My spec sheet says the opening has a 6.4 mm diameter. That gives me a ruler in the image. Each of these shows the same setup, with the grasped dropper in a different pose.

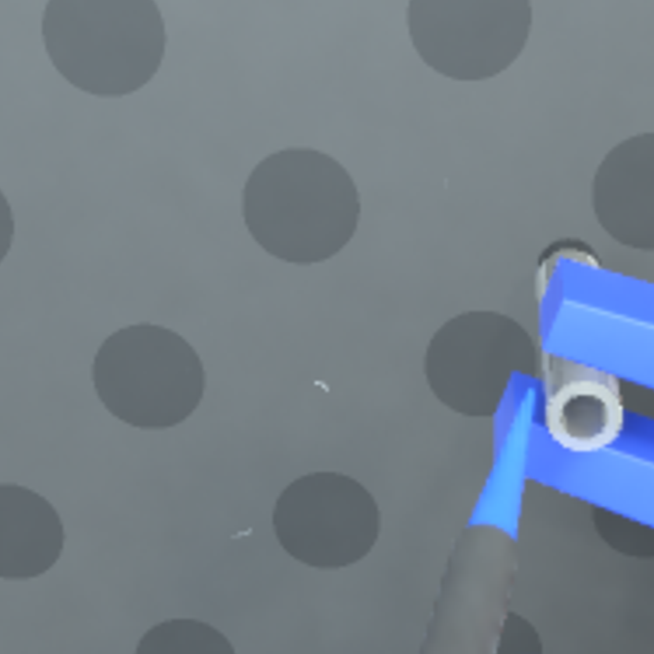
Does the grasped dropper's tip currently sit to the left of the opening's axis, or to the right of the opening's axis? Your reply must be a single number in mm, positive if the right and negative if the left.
-6.7
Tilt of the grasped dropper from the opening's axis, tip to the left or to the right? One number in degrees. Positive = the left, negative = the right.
-7
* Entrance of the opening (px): [584, 417]
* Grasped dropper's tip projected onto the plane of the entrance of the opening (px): [530, 385]

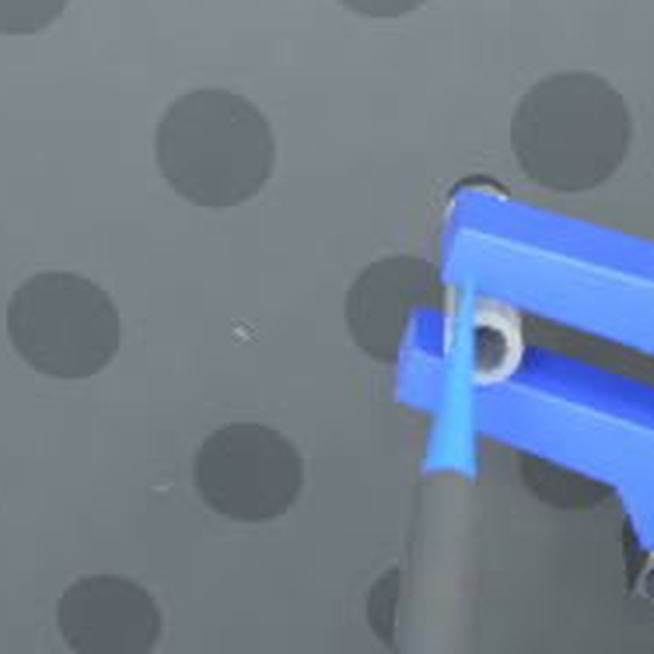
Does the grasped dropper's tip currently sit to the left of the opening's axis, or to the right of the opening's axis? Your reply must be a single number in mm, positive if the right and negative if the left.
-1.6
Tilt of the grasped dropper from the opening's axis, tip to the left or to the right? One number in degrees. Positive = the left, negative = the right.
-3
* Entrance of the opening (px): [483, 348]
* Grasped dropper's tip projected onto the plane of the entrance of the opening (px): [469, 274]

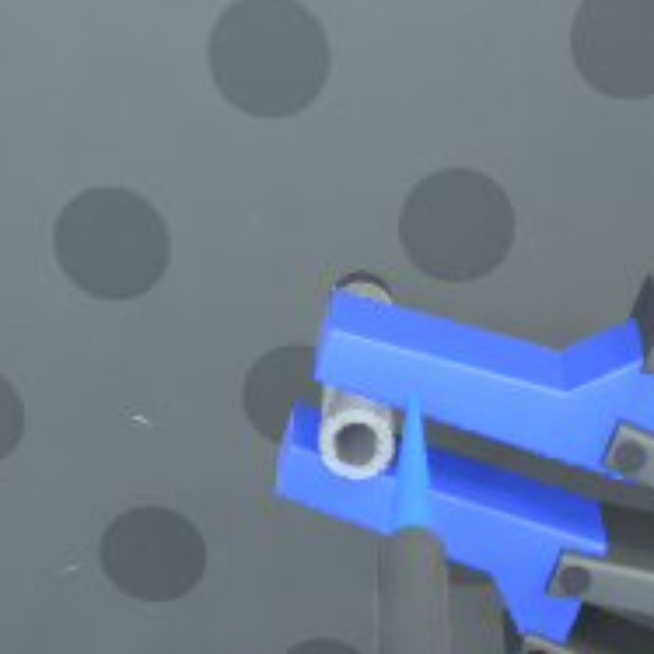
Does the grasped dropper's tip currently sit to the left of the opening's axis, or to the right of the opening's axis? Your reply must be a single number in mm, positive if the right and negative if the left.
+7.4
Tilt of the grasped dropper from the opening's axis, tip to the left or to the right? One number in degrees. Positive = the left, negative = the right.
-1
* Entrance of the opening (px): [356, 444]
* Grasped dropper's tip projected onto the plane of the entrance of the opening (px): [412, 385]

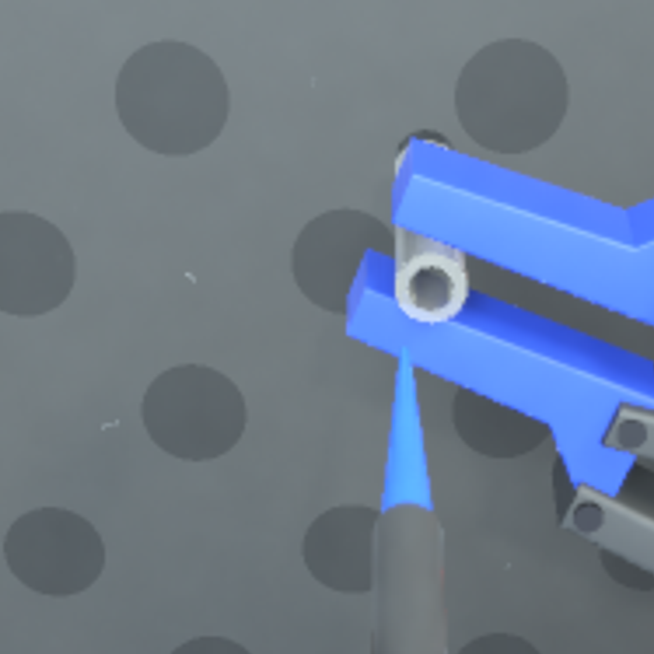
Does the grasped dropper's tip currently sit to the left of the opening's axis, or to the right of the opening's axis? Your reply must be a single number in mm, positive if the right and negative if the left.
-3.8
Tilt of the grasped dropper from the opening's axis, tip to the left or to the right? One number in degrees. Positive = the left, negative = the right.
0
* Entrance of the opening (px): [431, 288]
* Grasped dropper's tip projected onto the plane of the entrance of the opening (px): [403, 283]

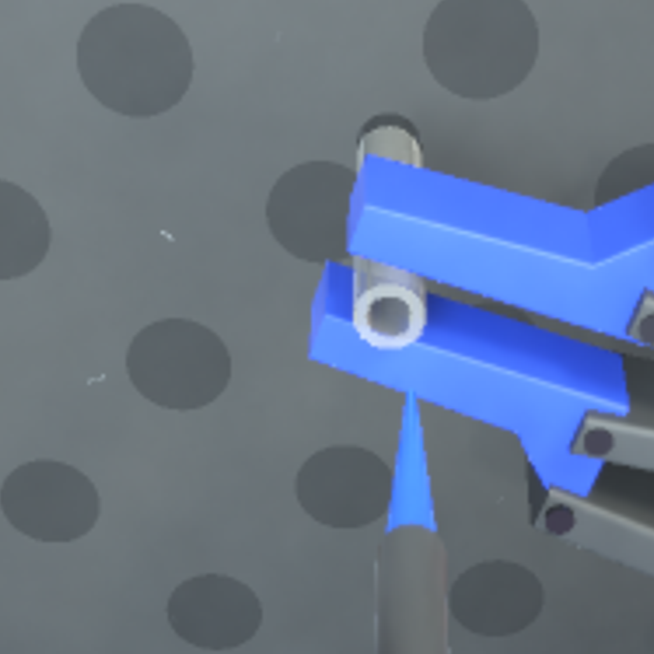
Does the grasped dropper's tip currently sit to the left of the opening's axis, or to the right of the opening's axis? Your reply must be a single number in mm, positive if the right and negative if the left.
+2.8
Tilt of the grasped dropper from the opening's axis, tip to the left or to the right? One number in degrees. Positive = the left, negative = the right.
0
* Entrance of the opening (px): [389, 317]
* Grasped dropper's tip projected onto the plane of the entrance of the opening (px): [409, 313]

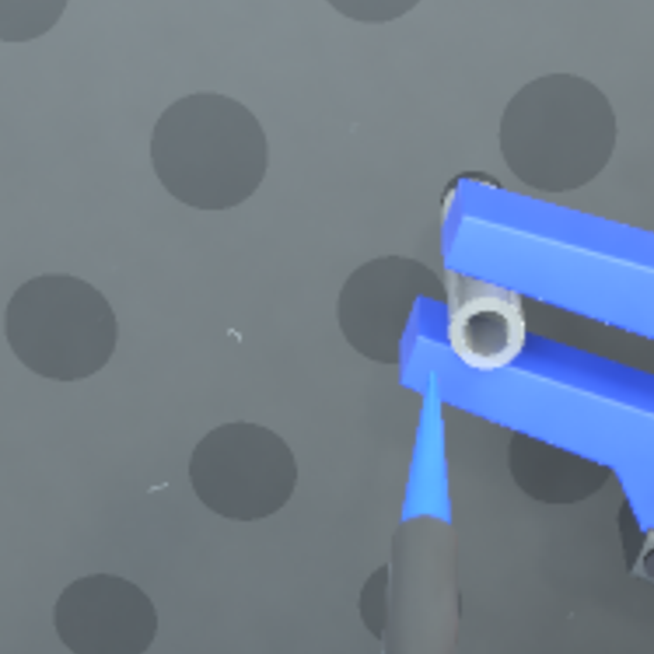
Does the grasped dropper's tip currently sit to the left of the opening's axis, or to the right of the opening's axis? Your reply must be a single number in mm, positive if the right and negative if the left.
-7.5
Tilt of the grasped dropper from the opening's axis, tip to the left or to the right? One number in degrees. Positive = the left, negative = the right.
-2
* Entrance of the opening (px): [487, 333]
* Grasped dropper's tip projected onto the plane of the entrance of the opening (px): [432, 350]

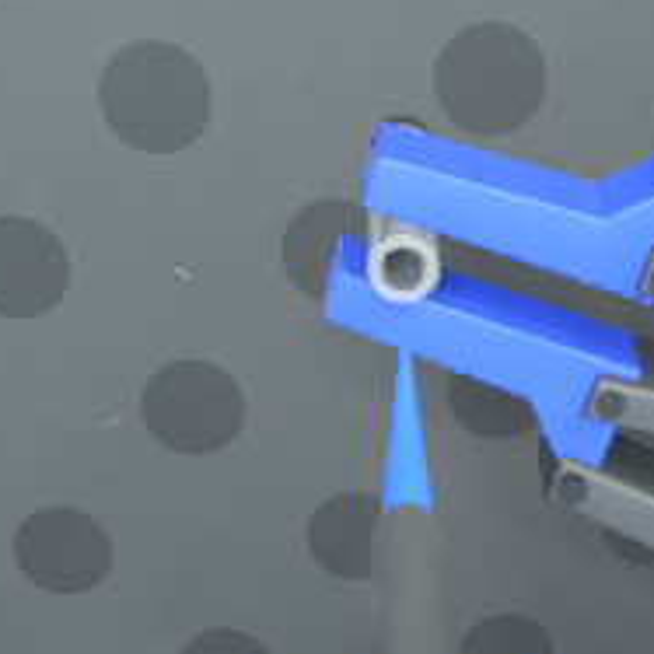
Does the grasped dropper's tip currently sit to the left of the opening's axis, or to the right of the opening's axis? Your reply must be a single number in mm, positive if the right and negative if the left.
0.0
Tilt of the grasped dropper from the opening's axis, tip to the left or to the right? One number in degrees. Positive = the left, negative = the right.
0
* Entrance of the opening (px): [403, 269]
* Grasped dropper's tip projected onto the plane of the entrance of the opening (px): [403, 269]

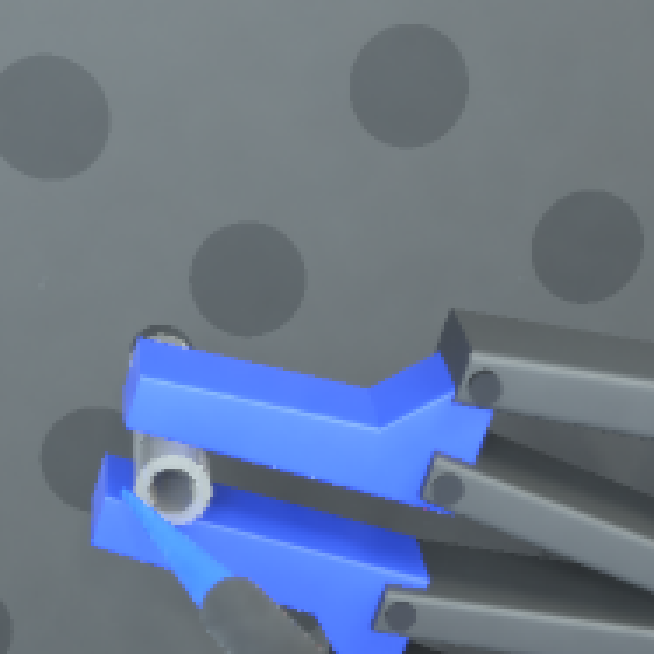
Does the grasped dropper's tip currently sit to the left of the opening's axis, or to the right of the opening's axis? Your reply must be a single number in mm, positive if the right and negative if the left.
-6.3
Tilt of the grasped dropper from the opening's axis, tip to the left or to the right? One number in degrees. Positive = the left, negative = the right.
+14
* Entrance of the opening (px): [173, 490]
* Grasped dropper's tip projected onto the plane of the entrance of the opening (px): [125, 481]
